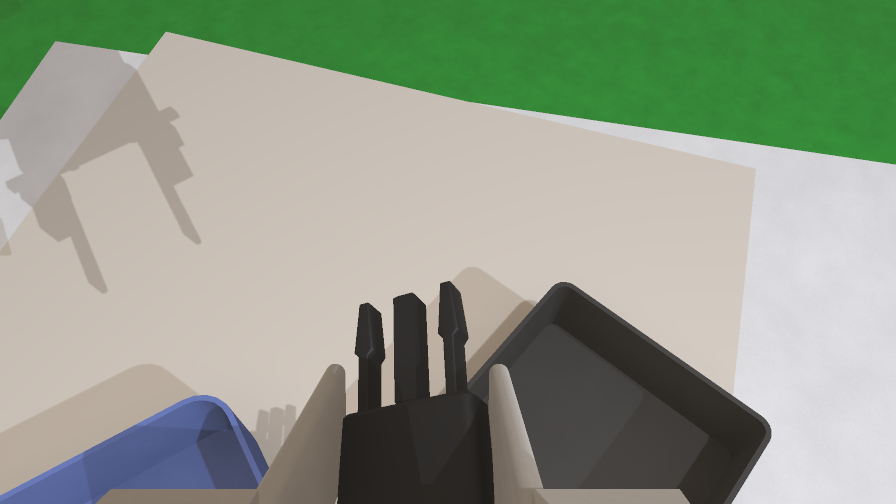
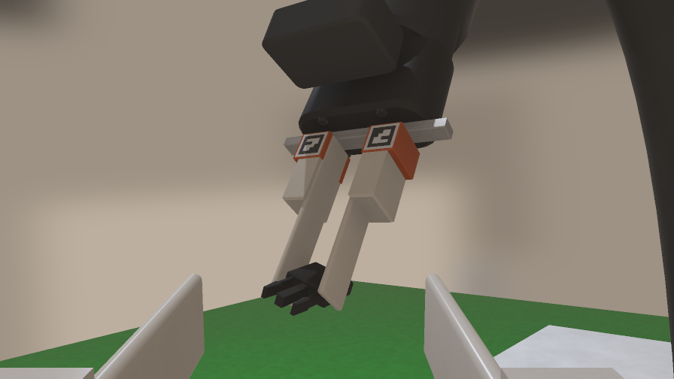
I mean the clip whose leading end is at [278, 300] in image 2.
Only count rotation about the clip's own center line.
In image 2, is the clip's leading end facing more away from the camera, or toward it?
toward

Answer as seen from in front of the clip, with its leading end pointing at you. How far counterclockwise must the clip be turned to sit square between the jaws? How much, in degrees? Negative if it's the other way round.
24

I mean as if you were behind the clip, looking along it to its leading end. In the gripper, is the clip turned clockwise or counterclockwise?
counterclockwise
